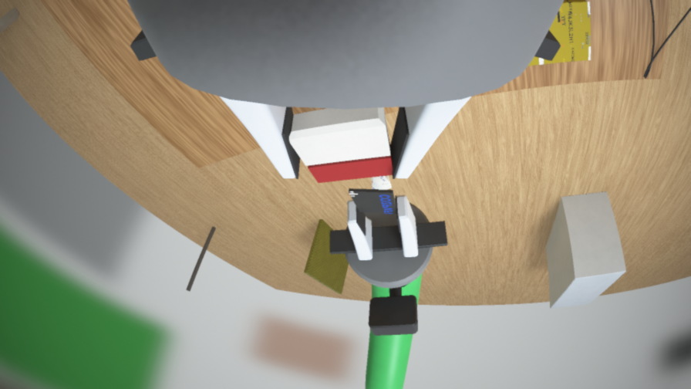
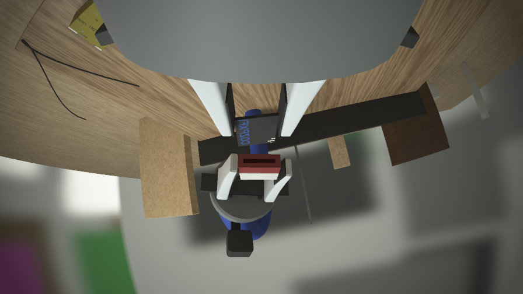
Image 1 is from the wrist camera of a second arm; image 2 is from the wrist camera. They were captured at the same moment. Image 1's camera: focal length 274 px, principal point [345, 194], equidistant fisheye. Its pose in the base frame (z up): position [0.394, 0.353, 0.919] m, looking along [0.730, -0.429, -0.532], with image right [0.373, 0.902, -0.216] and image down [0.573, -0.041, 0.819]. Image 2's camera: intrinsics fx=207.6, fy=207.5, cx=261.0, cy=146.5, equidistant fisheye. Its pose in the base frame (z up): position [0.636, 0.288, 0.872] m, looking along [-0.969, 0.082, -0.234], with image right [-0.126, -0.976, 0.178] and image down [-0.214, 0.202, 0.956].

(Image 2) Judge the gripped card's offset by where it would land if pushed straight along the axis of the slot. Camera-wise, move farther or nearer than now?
Nearer

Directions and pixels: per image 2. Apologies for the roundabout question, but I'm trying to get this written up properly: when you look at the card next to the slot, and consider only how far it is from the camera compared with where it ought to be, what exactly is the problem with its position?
It's too far from the camera

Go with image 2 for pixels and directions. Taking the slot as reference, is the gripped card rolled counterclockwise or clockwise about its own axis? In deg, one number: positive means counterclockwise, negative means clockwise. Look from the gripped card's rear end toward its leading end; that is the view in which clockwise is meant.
+8.3

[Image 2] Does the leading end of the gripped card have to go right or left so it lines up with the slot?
Right

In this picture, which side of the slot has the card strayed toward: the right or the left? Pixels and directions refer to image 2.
It has strayed toward the left.

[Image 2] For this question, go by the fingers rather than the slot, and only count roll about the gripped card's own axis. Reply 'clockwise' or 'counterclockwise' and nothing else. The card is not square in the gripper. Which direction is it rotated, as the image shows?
counterclockwise

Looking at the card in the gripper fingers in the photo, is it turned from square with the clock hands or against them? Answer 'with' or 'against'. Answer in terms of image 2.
against
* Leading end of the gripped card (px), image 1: [370, 190]
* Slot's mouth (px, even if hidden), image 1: [354, 167]
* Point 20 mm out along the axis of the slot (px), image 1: [362, 187]
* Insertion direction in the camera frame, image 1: [-0.23, -0.41, -0.89]
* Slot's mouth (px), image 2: [259, 160]
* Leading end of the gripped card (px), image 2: [256, 143]
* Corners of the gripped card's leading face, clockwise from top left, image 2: [238, 143], [273, 139], [274, 142], [238, 146]
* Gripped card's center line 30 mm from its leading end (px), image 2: [256, 118]
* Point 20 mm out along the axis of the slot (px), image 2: [260, 150]
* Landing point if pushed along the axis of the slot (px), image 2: [255, 158]
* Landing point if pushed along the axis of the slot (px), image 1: [360, 163]

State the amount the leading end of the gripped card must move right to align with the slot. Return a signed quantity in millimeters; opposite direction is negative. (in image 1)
-3.2

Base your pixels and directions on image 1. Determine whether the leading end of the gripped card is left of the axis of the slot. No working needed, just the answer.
No
